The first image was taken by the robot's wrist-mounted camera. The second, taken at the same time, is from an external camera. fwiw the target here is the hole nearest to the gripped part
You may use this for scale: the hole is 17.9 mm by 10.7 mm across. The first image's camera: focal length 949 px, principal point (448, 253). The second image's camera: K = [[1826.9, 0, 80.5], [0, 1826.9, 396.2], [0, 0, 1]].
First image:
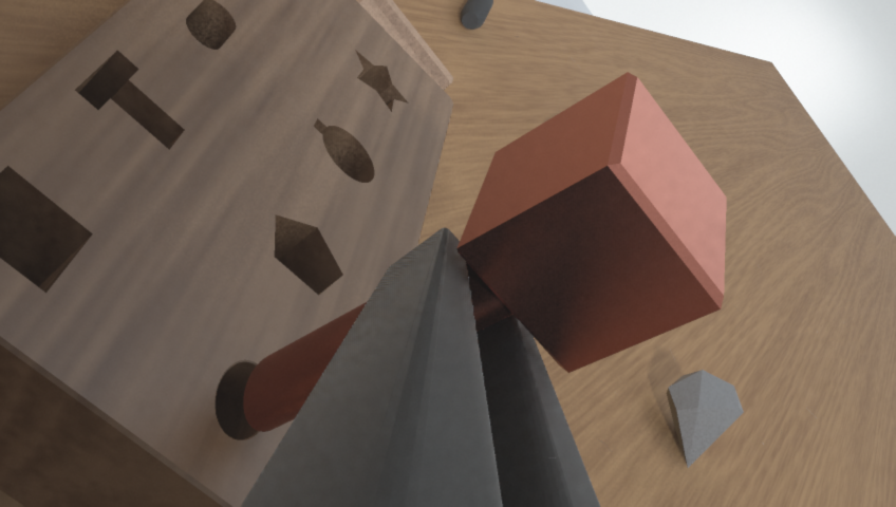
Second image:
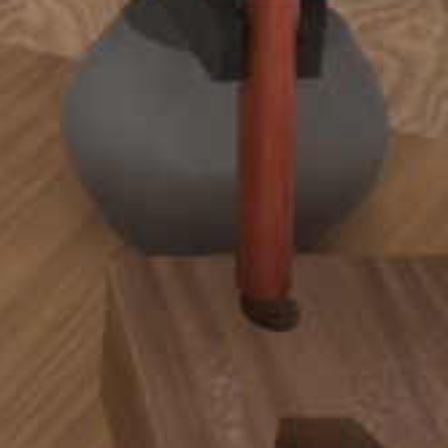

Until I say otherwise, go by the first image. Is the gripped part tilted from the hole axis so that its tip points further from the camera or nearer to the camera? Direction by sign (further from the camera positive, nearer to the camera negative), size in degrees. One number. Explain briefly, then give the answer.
Tip at (271, 391)
50 mm back along its center line: (491, 278)
If it were straight, that would be at (484, 237)
The difference has a component of 15.2 px nearer to the camera
At about 2.85 px/mm, that's 15.2 / 2.85 = 5.3 mm
Its tail end leans asin(5.3 / 50) = 6° that way, so its tip points further from the camera
Answer: 6
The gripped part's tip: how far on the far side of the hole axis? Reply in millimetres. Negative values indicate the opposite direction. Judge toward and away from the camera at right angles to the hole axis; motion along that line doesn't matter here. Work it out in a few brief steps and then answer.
The first image: tip at (271, 391), hole at (244, 398)
The second image: tip at (262, 282), hole at (269, 307)
Let g be the gap along the axis, d the offset away from the first image's camera, and s the offset downward in the first image
s ≈ 1.8 mm
In the first image it looks 4.5 mm out along the axis: 0.75 g + 0.66 d = 4.5
In the second image it looks 4.3 mm out along the axis: 0.88 g - 0.47 d + 0.06 s = 4.3
Solving: g = 5.2 mm, d = 0.9 mm
Answer: 0.9
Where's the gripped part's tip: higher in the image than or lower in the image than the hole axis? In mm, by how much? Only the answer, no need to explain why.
lower, 1.8 mm
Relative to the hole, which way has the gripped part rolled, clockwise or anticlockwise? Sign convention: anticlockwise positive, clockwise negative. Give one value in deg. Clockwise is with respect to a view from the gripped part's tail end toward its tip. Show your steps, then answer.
Across its tip, its midline runs from (251, 372) to (291, 409)
Matched to the hole, that would run from (251, 373) to (291, 408)
So it's rolled about 2° clockwise
Answer: -2
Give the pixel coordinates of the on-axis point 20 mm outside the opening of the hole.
(319, 343)
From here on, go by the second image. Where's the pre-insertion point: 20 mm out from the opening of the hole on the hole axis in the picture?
(282, 209)
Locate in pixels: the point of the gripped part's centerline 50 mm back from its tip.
(269, 11)
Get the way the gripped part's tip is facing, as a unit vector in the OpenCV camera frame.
[0.02, 0.91, 0.41]
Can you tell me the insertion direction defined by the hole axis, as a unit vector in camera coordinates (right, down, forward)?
[-0.06, 0.85, 0.53]
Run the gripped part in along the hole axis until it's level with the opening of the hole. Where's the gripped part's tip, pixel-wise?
(259, 307)
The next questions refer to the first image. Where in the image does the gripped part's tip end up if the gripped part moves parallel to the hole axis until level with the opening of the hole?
(252, 404)
